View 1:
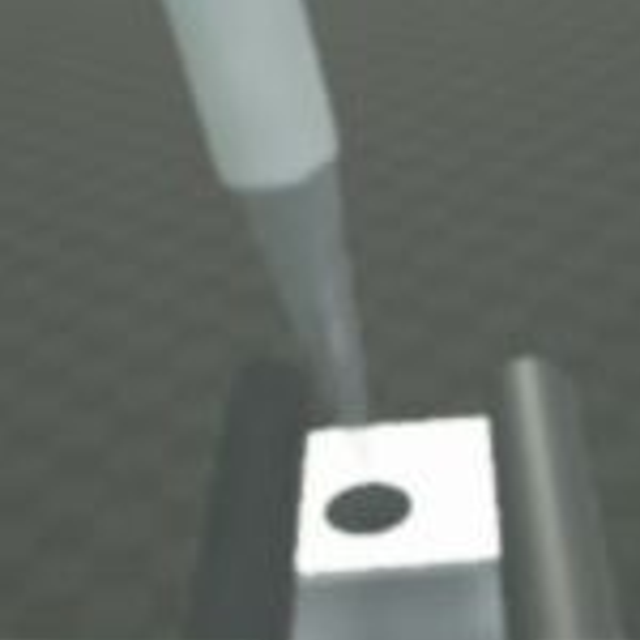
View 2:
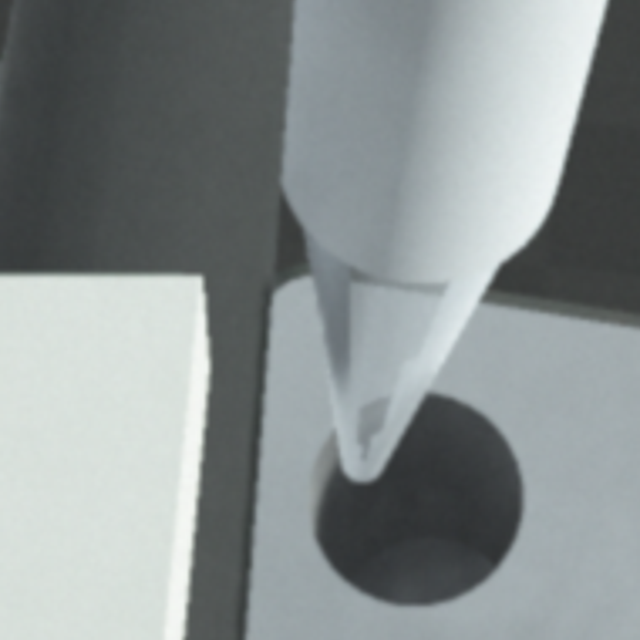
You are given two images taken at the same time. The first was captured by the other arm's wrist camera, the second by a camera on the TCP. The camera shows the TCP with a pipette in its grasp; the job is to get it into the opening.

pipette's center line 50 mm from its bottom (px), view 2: (439, 41)
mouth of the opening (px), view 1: (368, 508)
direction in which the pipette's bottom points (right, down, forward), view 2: [-0.10, 0.54, 0.84]
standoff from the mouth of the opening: 9.2 mm
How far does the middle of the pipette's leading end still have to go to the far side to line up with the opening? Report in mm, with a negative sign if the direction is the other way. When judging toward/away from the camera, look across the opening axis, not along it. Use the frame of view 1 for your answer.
2.8
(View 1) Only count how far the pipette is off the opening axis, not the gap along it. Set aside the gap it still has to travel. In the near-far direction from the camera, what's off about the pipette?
It's too near the camera.
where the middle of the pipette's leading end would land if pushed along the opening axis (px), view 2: (368, 501)
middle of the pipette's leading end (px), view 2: (362, 462)
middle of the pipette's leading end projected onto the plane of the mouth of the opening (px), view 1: (373, 521)
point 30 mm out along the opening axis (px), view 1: (341, 305)
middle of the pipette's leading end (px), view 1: (366, 463)
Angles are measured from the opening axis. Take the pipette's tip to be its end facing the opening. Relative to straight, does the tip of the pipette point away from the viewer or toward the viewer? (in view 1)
toward
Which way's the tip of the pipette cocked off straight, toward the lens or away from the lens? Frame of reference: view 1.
Toward
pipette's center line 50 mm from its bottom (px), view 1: (250, 60)
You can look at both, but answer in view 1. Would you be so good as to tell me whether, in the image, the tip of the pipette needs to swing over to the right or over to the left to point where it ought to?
It needs to swing 7° over to the left.
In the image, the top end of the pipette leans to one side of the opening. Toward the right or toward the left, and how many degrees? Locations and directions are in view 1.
Toward the left, 7°
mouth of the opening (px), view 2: (416, 497)
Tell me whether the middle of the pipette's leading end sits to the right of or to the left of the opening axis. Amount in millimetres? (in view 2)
left, 2.8 mm
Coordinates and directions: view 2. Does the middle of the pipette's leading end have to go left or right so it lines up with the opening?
right
